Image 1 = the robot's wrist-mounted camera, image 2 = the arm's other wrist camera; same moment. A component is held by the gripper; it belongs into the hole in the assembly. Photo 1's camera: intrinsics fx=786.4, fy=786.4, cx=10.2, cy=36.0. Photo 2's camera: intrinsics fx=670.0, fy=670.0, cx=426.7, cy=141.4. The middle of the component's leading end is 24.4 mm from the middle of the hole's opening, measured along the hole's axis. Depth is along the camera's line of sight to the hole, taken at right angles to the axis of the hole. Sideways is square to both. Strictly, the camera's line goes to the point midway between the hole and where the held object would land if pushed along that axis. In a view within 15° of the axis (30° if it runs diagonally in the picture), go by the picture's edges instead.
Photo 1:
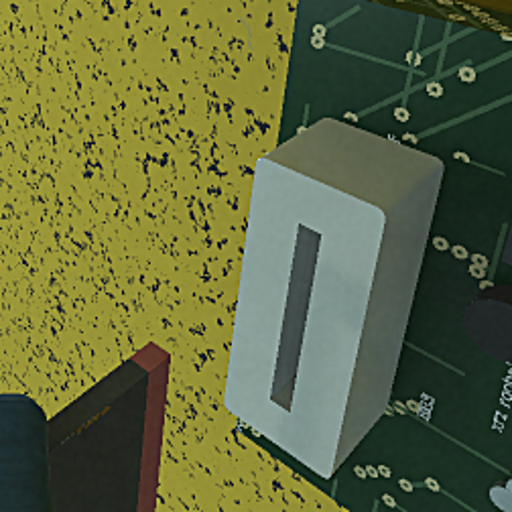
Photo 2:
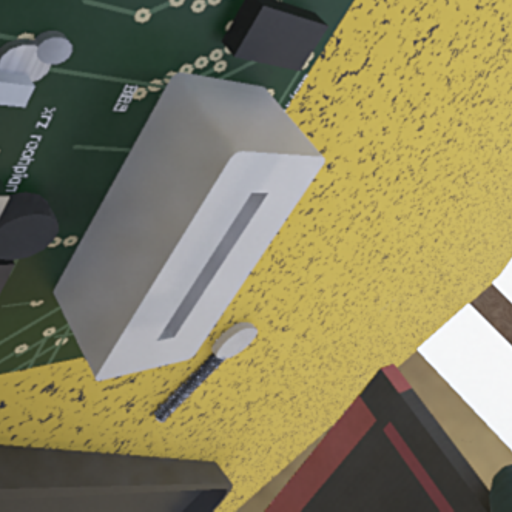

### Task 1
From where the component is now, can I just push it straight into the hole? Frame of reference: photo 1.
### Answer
Yes. It's lined up and straight, so push it straight in.
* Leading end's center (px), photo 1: (152, 450)
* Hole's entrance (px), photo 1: (294, 322)
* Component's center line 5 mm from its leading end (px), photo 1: (116, 483)
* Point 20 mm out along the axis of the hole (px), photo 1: (182, 423)
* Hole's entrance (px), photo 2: (210, 269)
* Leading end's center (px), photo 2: (322, 442)
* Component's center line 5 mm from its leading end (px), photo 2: (350, 485)
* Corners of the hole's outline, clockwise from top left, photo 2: (251, 192), (268, 192), (174, 337), (156, 341)
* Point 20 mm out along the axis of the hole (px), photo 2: (300, 407)
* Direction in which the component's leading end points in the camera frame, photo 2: [-0.62, -0.64, 0.46]
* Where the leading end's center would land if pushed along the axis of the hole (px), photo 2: (210, 269)
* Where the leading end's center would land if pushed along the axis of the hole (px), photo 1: (294, 322)
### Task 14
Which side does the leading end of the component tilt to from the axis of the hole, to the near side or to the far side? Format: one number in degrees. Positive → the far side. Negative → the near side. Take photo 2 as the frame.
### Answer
0
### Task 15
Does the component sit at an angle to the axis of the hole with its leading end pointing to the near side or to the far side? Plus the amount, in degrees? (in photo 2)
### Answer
0°
